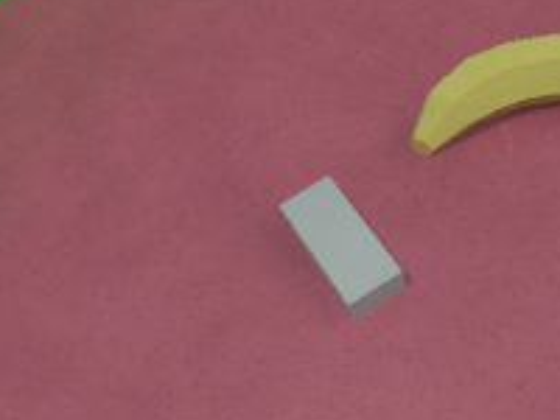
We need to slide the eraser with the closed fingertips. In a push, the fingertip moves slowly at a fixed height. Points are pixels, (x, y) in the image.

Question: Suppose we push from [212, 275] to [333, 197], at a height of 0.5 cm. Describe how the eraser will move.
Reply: It slides, and turns clockwise by about 40° (seen from above).
